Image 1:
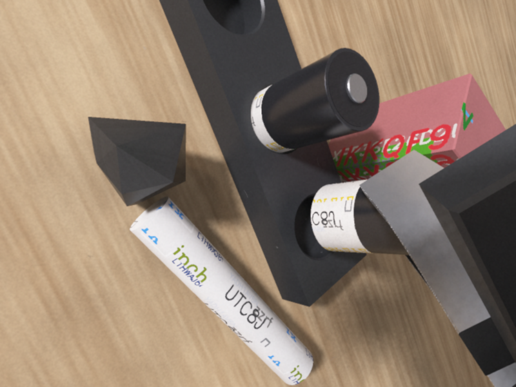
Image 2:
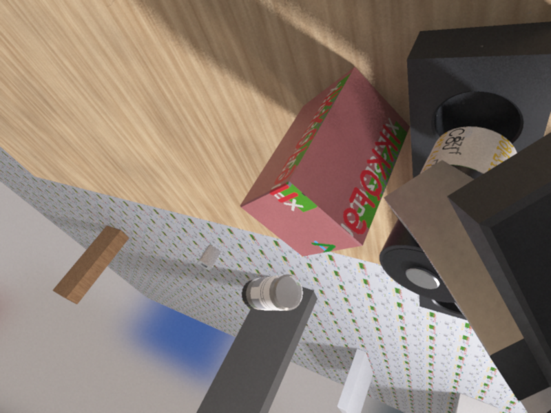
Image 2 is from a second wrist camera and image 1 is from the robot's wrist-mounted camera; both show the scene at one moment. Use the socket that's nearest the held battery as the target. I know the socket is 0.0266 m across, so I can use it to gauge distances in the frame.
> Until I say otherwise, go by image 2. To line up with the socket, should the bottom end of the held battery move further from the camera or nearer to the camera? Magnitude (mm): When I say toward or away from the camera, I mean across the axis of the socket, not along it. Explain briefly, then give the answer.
Image 2: leading end at [473, 156], socket at [474, 125]
Image 1: leading end at [331, 217], socket at [319, 226]
Let g be the gap along the axis, d the offset away from image 2's camera, and s the offset to the right in image 2
s ≈ 2.1 mm
In image 2 it looks 10.2 mm out along the axis: 0.65 g + 0.76 d - 0.01 s = 10.2
In image 1 it looks 4.7 mm out along the axis: 0.71 g - 0.26 d - 0.65 s = 4.7
Solving: g = 10.3 mm, d = 4.7 mm
Final answer: Nearer, 4.7 mm

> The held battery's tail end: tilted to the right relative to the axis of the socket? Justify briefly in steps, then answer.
Leading end at [473, 156]
50 mm back along its center line: [423, 275]
If it were straight, that would be at [440, 283]
The difference has a component of 19.2 px to the left
At about 3.99 px/mm, that's 19.2 / 3.99 = 4.8 mm
Its tail end leans asin(4.8 / 50) = 6° that way, so its leading end points to the right
Final answer: No
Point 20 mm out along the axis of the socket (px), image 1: [358, 226]
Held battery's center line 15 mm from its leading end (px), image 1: [365, 216]
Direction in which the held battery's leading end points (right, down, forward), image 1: [-0.65, 0.08, 0.75]
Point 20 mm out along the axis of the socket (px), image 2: [463, 166]
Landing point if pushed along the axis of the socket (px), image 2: [478, 136]
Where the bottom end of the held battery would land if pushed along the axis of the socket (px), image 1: [313, 217]
